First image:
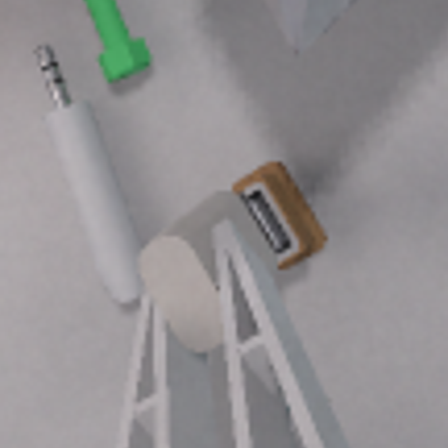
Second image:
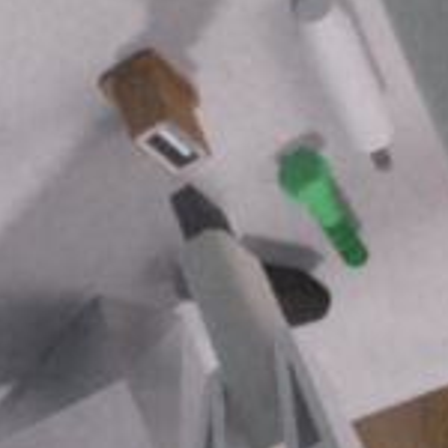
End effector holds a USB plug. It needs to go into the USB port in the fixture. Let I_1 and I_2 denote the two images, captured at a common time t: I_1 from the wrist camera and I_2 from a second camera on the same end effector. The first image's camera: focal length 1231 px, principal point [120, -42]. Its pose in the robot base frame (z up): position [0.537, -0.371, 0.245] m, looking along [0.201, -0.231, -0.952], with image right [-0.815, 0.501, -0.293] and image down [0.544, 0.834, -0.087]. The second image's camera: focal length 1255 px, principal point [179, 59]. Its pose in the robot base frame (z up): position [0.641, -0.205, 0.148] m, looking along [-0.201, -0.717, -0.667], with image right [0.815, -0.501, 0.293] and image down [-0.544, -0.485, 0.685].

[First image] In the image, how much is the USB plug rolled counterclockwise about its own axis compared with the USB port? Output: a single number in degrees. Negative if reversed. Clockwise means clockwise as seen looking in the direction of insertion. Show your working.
Across its tip, its midline runs from [232, 196] to [268, 255]
Matched to the USB port, that would run from [232, 196] to [268, 255]
So it's rolled about 0°
Answer: 0
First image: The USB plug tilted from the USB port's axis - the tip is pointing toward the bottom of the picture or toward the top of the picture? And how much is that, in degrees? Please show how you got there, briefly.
Tip at [250, 226]
50 mm back along its center line: [185, 293]
If it were straight, that would be at [181, 268]
The difference has a component of 24.1 px toward the bottom of the picture
At about 7.32 px/mm, that's 24.1 / 7.32 = 3.3 mm
Its back end leans asin(3.3 / 50) = 4° that way, so its tip points toward the top of the picture
Answer: up, 4°
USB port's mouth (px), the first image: [265, 223]
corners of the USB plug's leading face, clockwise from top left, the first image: [221, 203], [242, 190], [279, 249], [257, 261]
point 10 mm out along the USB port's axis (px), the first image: [255, 229]
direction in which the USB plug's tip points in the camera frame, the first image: [0.28, 0.02, 0.96]
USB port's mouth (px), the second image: [172, 148]
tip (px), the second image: [197, 204]
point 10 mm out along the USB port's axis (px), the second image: [189, 191]
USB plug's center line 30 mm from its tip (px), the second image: [255, 348]
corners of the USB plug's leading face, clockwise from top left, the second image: [167, 196], [189, 181], [225, 213], [204, 227]
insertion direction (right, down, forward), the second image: [-0.29, -0.68, 0.67]
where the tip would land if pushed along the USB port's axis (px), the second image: [175, 151]
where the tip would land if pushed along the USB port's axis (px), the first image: [262, 218]
